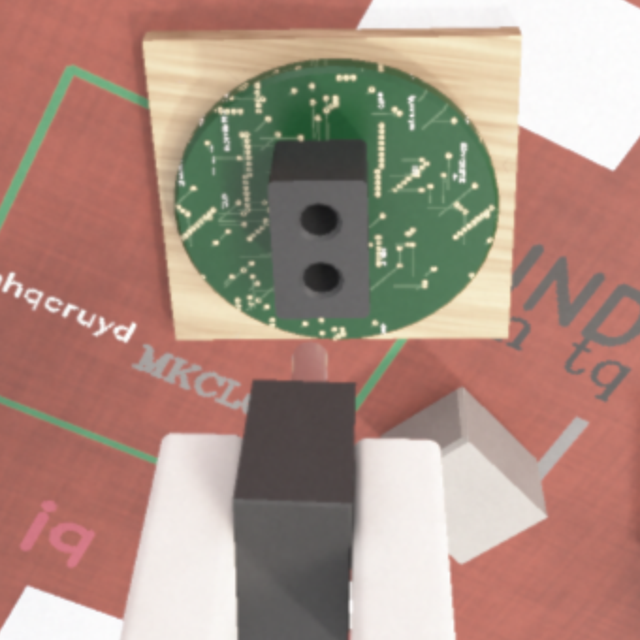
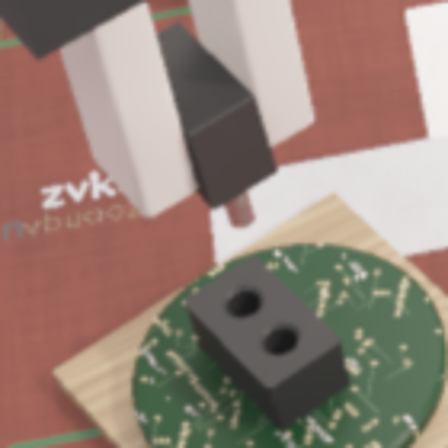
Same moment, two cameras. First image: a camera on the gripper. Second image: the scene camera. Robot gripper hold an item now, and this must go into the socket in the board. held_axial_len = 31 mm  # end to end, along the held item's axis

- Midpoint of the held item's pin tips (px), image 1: (310, 390)
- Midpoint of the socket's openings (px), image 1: (320, 251)
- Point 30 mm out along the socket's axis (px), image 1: (311, 382)
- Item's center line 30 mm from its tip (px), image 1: (293, 579)
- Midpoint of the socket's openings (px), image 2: (261, 320)
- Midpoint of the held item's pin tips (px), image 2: (224, 200)
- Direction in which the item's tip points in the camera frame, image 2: [0.10, 0.68, 0.73]
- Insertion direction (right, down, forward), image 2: [0.06, 0.67, 0.74]
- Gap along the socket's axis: 32.7 mm
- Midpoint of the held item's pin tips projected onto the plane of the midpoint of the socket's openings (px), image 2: (258, 316)
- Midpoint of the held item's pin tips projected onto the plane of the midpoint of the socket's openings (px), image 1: (319, 246)
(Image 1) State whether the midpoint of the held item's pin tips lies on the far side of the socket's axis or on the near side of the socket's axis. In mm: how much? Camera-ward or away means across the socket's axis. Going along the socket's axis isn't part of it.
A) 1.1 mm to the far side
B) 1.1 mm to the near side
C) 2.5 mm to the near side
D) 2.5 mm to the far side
B
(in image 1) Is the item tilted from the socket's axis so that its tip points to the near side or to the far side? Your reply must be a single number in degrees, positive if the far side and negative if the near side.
2
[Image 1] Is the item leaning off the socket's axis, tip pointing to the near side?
No
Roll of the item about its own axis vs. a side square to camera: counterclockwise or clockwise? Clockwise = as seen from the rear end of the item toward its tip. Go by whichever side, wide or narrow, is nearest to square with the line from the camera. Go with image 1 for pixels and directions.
Counterclockwise
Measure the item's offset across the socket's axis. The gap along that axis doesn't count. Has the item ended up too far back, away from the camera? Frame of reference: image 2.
Yes
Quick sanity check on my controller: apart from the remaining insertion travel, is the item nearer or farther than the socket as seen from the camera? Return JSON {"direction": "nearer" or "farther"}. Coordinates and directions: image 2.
{"direction": "farther"}
